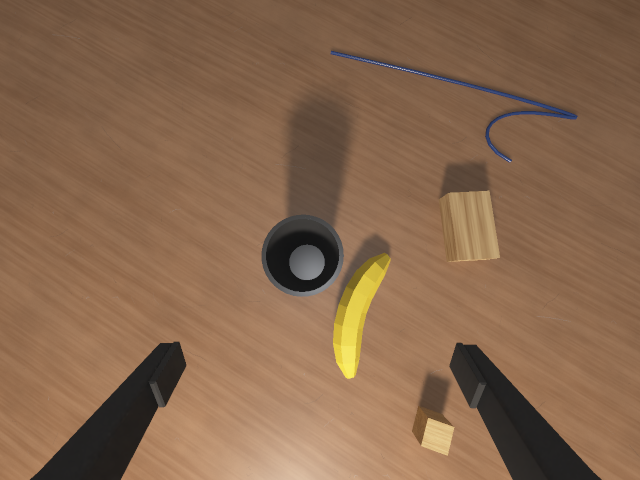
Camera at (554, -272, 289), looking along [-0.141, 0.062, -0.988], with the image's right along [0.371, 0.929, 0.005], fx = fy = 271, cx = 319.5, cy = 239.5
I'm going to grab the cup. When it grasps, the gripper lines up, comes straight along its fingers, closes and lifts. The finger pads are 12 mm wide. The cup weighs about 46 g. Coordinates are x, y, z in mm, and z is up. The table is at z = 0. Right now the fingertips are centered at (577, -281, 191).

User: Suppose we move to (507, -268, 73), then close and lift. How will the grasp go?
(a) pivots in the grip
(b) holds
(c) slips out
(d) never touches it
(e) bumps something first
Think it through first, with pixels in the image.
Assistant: Open fingertips: (244, 226) and (358, 226)
Their height above the table: 73 mm
Way in: clear.
The fingers overlap it by 15 mm from their tips.
Width at the pads: 56 mm
Once gripped, the pads press on it about 20° from head-on.
Weight: about 46 g
Center of mass: (305, 259)
The pads can hold that.
Answer: b

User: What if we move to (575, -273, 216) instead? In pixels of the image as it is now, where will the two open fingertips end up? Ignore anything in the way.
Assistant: (162, 358) and (526, 360)

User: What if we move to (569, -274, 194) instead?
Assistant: (192, 324) and (465, 325)

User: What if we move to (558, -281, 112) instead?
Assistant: (234, 291) and (379, 292)

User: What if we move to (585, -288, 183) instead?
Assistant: (181, 375) and (433, 376)

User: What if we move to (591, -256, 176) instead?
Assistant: (272, 352) and (506, 353)

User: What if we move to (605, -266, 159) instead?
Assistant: (268, 382) and (475, 383)

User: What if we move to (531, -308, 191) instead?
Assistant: (75, 257) and (330, 258)

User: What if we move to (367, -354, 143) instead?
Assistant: (5, 44) and (157, 45)
